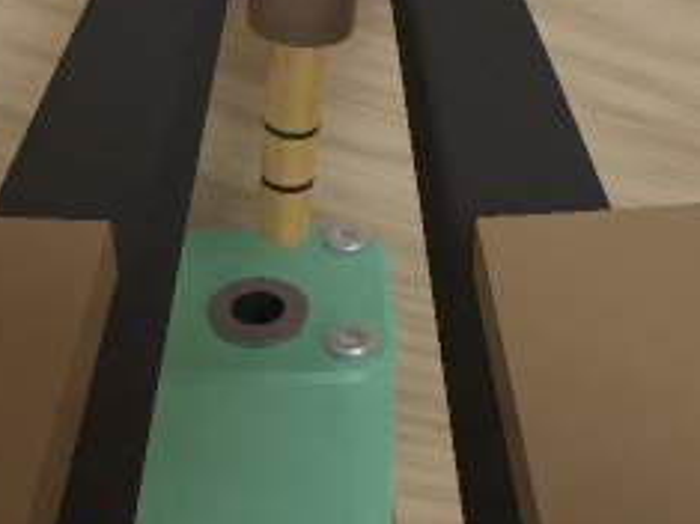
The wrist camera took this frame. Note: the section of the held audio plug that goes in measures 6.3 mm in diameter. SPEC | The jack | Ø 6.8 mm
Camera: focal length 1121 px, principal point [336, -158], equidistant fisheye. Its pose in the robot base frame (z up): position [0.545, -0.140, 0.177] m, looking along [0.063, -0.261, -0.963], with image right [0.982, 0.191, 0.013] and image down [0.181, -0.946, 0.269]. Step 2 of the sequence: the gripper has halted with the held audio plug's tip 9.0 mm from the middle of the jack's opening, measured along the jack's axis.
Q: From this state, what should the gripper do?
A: Swing the held audio plug's back end 6° left and 3° away from the camera, pivoting on its tip. Move the held audio plug 3.5 mm left and 2.7 mm towards the camera. Then guide it straight in.

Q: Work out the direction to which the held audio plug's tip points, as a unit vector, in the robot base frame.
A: [0.10, -0.99, -0.04]

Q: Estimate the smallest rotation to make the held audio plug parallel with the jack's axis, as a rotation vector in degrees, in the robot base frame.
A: [-2, 0, 6]

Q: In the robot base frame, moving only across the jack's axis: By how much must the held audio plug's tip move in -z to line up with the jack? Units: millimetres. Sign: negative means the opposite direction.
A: -2.9

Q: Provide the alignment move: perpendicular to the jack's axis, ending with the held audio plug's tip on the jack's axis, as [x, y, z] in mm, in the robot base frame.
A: [-3.2, -0.7, 2.9]

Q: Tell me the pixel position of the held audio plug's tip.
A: [282, 237]

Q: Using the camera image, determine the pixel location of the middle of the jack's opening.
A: [257, 308]

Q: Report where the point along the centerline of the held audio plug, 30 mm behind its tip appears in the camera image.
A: [300, 21]

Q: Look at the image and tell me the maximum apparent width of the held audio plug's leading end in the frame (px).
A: 36 px

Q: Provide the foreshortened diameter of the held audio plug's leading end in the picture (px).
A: 22 px

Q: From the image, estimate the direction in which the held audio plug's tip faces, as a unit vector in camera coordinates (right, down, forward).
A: [-0.09, 0.95, 0.30]

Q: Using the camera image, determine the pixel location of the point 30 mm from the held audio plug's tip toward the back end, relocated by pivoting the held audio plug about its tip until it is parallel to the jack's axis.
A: [272, 16]

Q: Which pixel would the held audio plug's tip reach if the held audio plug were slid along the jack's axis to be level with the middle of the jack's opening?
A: [284, 293]

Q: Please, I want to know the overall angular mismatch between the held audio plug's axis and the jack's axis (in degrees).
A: 6°
